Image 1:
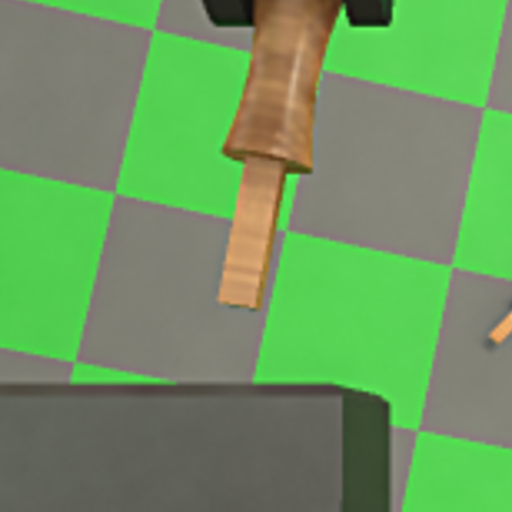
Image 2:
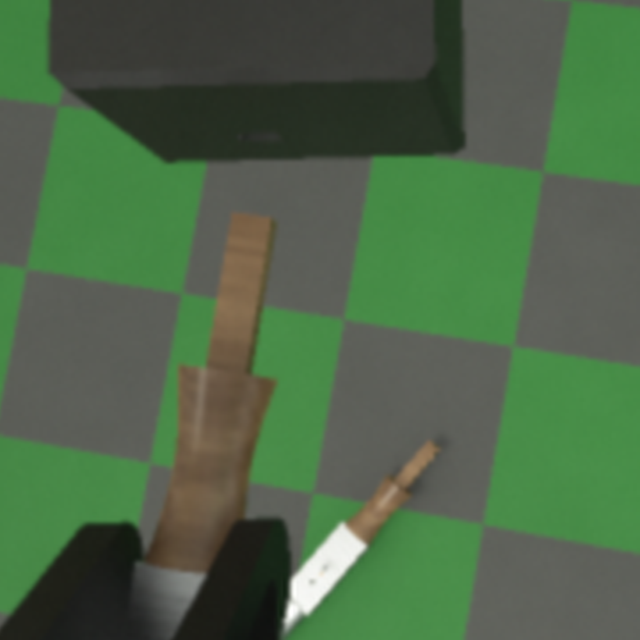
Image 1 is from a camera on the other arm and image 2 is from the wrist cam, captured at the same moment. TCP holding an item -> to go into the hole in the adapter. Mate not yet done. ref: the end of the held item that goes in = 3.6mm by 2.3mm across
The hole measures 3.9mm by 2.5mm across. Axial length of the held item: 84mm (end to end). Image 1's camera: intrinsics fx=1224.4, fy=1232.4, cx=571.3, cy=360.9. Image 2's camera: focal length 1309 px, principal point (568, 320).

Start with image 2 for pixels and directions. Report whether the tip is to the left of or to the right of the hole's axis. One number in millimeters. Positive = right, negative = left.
-0.4
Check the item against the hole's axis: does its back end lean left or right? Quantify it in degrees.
Left, 9°
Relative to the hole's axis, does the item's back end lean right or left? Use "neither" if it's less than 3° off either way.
Left
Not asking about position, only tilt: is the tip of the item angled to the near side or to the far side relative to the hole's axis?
Near side
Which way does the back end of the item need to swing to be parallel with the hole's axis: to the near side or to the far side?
Near side
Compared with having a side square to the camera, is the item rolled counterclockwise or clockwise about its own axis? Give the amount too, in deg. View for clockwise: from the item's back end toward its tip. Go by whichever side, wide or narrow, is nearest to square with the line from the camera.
Unclear from this view: somewhere between 2° counterclockwise and 43° counterclockwise. A closer look or another angle would help.
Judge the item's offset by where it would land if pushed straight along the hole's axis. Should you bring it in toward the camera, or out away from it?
Out away from it
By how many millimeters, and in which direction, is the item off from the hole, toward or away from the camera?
2.6 mm toward the camera
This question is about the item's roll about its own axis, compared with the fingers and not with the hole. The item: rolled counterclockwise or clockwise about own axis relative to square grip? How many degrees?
Can't tell exactly from this view: somewhere between 27° clockwise and 14° counterclockwise. A closer look or another angle would help.
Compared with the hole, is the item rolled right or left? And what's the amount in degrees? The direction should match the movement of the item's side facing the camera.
Can't tell exactly from this view: probably between 32° left and 9° right. A closer look or another angle would help.
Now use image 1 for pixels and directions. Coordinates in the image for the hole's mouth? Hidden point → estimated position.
(247, 391)
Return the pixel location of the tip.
(239, 306)
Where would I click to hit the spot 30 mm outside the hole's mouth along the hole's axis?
(252, 91)
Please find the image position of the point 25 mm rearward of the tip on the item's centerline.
(287, 56)
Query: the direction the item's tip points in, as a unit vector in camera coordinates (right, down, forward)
[-0.17, 0.98, -0.08]
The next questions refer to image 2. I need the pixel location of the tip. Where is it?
(255, 217)
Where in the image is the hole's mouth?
(259, 137)
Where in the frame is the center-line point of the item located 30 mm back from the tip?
(199, 545)
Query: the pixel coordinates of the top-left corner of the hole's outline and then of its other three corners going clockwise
(235, 134), (277, 133), (283, 140), (242, 141)
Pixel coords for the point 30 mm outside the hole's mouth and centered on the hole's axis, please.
(259, 457)
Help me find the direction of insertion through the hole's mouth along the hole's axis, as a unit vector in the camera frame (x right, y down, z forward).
[-0.03, -0.99, 0.12]
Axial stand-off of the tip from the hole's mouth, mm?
8.2 mm
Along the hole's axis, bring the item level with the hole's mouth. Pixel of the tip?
(255, 130)
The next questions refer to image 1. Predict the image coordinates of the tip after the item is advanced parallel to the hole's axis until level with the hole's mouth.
(237, 390)
